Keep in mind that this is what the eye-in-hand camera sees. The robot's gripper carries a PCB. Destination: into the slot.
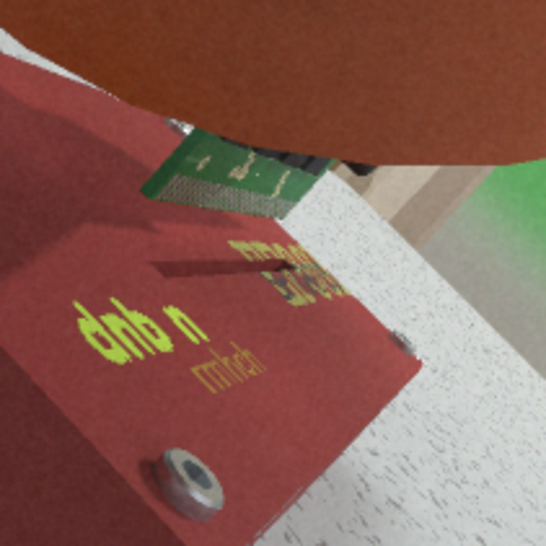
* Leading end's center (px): [225, 208]
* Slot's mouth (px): [238, 266]
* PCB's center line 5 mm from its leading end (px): [249, 181]
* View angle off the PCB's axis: 80.9°
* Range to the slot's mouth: 14.6 cm
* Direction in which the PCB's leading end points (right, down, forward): [-0.67, 0.74, 0.09]
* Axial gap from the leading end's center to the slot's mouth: 5 mm
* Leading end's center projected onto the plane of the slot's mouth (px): [203, 232]

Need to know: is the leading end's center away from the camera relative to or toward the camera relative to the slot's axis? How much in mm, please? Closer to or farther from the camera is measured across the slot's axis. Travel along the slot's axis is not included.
Away, 2 mm

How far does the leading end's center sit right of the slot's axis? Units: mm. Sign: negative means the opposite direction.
-7

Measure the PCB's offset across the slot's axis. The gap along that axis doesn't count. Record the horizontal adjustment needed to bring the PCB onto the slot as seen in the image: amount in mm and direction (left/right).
7 mm right
